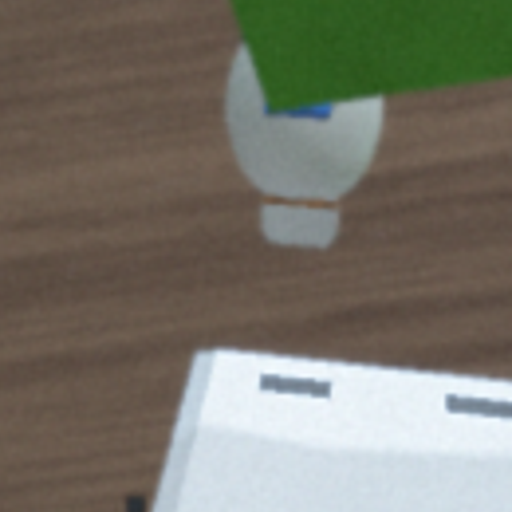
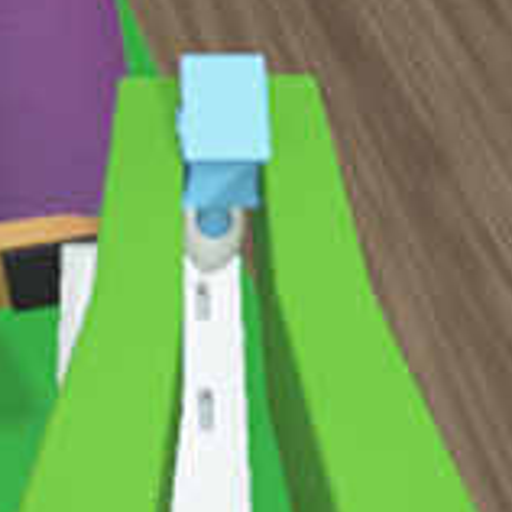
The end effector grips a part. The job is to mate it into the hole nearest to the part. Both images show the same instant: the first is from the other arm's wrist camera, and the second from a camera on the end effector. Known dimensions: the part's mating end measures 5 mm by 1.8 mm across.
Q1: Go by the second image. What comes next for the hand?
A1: It's lined up and straight, so push it straight in.
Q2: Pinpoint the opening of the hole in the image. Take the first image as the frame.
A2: (295, 385)
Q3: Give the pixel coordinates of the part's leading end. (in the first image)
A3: (299, 239)
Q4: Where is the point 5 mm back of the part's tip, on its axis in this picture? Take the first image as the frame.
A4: (301, 178)
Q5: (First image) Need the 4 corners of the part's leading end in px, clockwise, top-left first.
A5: (273, 231), (328, 236), (326, 247), (270, 242)
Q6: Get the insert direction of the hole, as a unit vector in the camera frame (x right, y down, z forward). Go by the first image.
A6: [0.03, 0.83, 0.56]
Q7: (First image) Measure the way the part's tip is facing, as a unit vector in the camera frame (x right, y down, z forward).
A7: [0.04, 0.82, 0.57]
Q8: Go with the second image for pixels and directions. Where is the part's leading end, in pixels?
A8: (206, 259)
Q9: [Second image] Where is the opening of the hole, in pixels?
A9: (202, 300)
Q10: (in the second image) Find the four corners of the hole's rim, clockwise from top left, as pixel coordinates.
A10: (193, 279), (209, 279), (210, 320), (194, 320)
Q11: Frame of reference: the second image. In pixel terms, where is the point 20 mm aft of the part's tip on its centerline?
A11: (215, 185)
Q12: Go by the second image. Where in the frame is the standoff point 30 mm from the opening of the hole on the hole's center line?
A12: (215, 198)
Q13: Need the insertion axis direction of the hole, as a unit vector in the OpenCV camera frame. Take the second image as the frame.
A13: [-0.01, 0.57, 0.82]
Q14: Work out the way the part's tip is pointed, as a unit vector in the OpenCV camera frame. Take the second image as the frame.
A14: [-0.01, 0.57, 0.82]
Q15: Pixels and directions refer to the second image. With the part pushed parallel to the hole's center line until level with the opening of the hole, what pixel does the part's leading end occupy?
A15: (201, 300)
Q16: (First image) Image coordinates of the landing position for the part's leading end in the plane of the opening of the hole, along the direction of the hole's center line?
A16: (294, 386)
